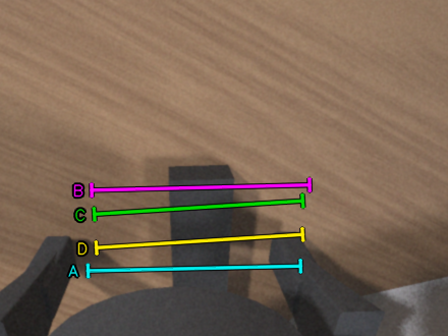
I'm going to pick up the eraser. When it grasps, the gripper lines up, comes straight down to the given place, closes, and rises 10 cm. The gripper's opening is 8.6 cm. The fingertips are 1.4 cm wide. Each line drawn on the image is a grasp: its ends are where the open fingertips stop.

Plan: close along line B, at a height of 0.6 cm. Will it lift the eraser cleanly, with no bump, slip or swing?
Yes
